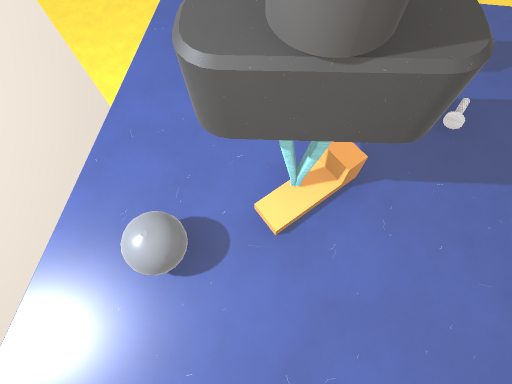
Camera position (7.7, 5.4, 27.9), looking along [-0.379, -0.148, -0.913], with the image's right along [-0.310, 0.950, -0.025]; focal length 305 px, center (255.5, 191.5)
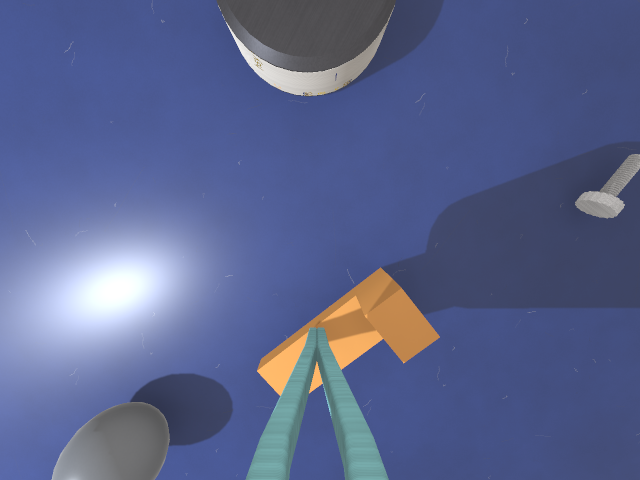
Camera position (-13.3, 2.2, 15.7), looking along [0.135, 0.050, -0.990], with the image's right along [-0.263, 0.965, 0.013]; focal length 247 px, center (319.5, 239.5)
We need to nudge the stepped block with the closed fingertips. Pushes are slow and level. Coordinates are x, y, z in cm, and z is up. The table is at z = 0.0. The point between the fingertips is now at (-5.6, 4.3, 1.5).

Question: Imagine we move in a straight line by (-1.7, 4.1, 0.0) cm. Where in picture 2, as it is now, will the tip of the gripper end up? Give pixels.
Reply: (388, 327)

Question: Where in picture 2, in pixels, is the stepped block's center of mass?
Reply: (353, 330)

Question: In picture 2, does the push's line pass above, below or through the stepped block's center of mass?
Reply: Through it

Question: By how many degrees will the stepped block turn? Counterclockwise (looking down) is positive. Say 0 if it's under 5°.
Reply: 0

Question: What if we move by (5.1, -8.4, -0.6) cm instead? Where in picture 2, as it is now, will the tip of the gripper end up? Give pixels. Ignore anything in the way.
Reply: (171, 371)

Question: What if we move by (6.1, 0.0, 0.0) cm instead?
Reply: (292, 421)

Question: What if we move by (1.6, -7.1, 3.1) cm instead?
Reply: (165, 365)
